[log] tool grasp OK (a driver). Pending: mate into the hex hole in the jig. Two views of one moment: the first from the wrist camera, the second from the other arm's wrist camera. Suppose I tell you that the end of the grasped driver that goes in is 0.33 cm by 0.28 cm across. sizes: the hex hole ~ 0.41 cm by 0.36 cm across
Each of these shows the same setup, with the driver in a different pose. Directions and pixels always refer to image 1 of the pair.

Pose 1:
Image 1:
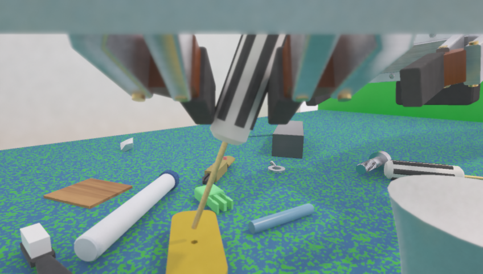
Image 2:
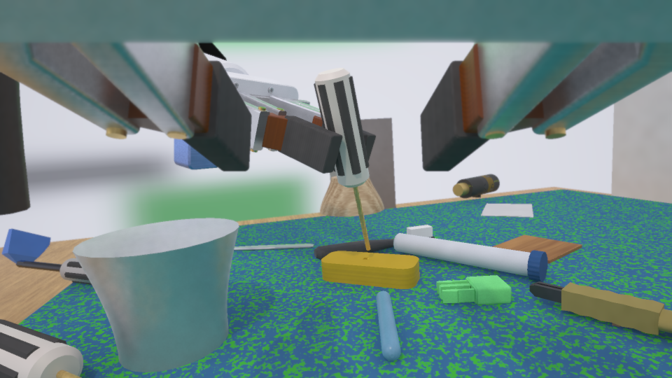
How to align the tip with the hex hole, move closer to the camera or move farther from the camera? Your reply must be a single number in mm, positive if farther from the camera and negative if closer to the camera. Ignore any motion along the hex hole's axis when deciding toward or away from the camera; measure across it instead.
-2.4
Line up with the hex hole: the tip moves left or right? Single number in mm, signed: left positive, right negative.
-0.2
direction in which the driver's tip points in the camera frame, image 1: [-0.35, 0.93, 0.12]
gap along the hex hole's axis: 6.8 mm

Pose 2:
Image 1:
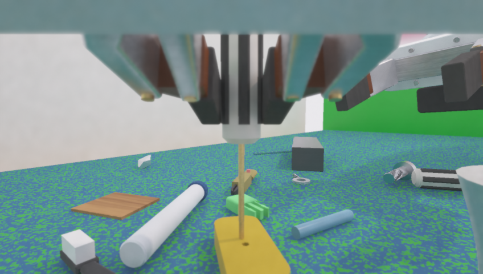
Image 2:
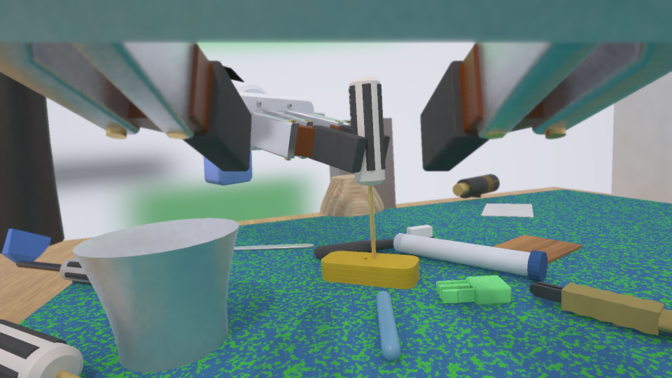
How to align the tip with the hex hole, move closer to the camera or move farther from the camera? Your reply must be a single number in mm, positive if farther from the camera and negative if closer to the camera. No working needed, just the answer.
-5.7
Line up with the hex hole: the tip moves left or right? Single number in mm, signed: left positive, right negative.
-2.2
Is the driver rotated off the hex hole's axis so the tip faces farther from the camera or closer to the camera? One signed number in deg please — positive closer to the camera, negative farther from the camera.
0
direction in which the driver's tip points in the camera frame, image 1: [0.00, 1.00, 0.10]
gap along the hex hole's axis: 0.1 mm

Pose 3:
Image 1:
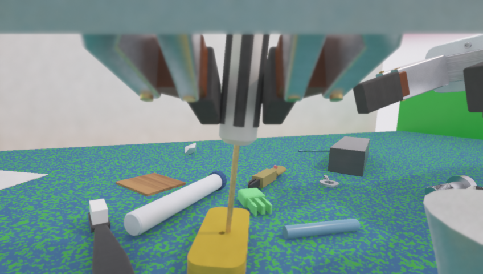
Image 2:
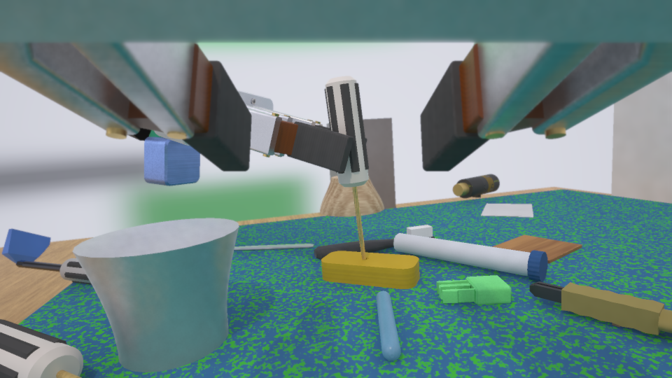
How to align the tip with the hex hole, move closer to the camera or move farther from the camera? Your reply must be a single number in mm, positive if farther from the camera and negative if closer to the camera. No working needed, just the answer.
0.4
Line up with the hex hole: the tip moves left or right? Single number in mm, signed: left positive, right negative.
3.5
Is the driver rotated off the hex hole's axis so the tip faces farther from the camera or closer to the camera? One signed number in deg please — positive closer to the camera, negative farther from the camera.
-3
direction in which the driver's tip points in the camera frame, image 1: [-0.10, 0.98, 0.19]
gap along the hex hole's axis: 0.8 mm

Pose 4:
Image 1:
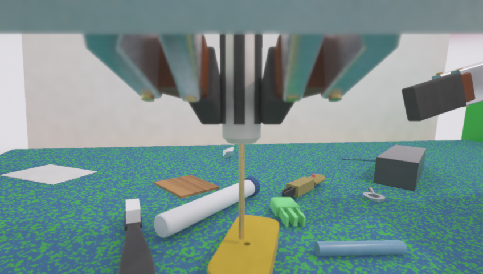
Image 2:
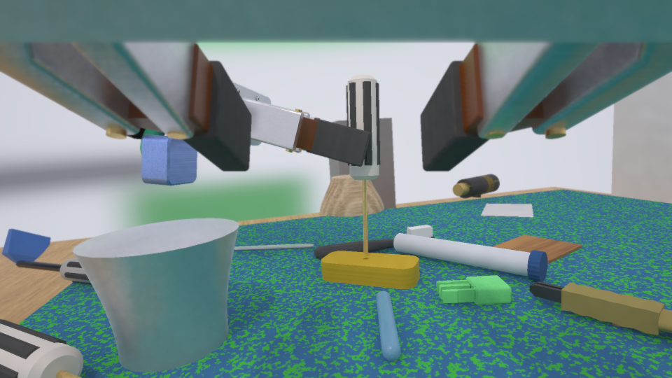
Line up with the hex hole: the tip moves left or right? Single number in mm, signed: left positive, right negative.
-3.1
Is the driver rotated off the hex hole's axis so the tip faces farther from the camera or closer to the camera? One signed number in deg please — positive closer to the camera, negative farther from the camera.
2
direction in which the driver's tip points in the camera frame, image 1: [0.00, 1.00, 0.10]
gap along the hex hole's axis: 2.9 mm
